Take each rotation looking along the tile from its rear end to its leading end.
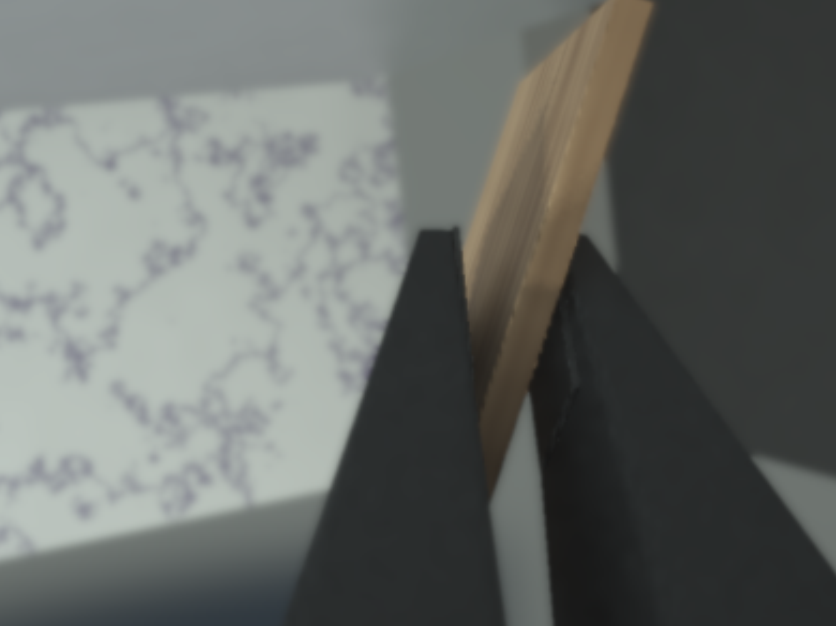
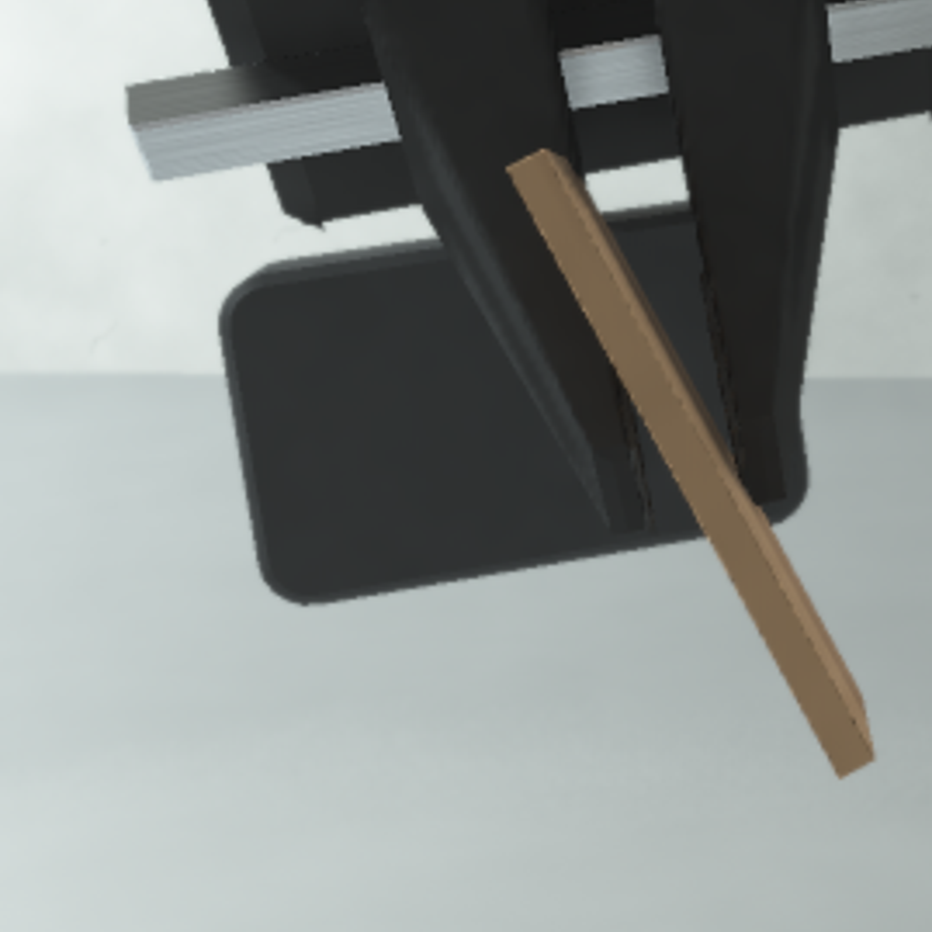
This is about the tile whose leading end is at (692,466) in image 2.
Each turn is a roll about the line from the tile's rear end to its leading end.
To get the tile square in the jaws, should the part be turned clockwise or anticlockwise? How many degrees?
Anticlockwise, 17.1°

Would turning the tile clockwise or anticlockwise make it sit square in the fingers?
Anticlockwise
